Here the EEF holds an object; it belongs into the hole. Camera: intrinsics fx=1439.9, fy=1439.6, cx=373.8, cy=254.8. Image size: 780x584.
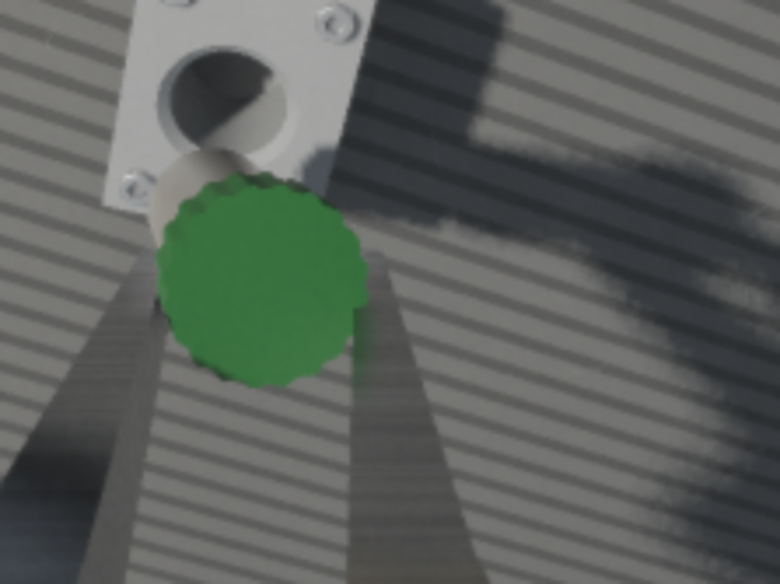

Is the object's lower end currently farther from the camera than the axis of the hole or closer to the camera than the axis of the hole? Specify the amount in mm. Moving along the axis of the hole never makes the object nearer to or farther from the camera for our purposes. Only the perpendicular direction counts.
Farther, 1.7 mm

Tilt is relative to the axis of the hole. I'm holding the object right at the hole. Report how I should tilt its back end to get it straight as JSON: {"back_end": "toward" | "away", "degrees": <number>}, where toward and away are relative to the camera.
{"back_end": "away", "degrees": 24}

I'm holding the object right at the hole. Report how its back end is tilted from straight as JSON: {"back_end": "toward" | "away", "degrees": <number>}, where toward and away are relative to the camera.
{"back_end": "toward", "degrees": 24}

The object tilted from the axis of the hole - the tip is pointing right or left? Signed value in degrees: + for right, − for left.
-8

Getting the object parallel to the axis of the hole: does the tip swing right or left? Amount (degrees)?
Right, 8°

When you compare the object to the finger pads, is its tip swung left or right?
Left
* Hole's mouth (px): [227, 110]
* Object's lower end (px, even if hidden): [211, 210]
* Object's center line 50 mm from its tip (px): [260, 278]
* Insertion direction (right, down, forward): [0.00, -0.54, 0.84]
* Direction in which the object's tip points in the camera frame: [-0.22, -0.19, 0.96]
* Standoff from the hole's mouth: 29.3 mm
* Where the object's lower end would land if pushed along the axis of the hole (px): [228, 119]
